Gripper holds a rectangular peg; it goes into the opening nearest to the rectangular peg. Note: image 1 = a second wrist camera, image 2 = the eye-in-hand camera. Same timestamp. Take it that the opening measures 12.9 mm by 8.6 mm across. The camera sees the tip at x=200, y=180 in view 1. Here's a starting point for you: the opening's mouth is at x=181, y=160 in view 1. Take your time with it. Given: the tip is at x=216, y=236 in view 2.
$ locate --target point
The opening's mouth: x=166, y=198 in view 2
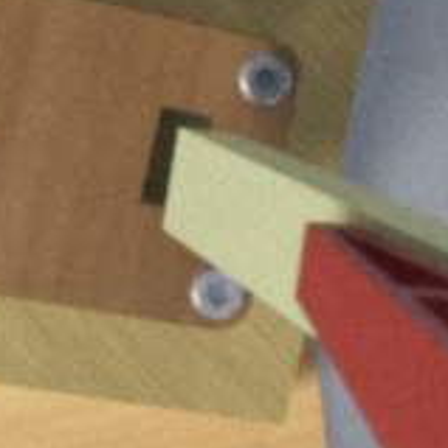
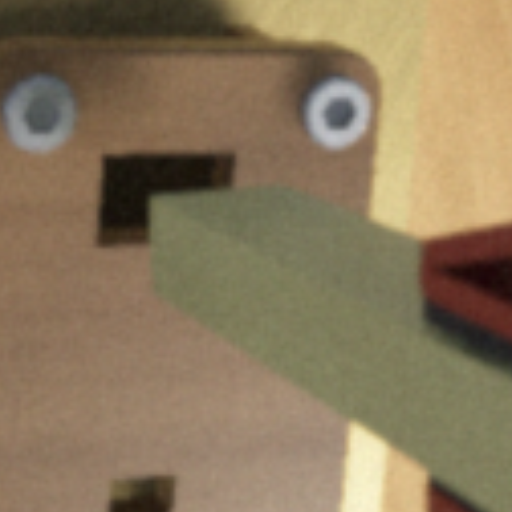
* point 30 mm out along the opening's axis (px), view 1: x=242, y=203
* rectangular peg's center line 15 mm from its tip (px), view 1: x=247, y=206
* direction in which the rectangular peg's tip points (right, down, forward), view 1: [-0.37, 0.01, 0.93]
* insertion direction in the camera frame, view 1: [-0.26, 0.04, 0.97]
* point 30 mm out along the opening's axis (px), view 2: x=295, y=315
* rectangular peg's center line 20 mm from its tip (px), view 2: x=313, y=285
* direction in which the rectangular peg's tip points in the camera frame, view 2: [-0.37, 0.01, 0.93]
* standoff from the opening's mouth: 1.11 cm
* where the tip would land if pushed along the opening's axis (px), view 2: x=174, y=198
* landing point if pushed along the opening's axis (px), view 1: x=180, y=166
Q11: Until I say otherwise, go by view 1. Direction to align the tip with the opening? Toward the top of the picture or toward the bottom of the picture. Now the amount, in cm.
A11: 0.07 cm up
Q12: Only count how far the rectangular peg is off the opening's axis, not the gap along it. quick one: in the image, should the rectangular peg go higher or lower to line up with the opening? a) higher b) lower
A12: a
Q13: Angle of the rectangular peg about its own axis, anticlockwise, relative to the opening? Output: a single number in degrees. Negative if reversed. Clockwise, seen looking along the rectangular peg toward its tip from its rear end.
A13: 4
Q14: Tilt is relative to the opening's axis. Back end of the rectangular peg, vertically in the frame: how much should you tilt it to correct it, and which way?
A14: 2°, up
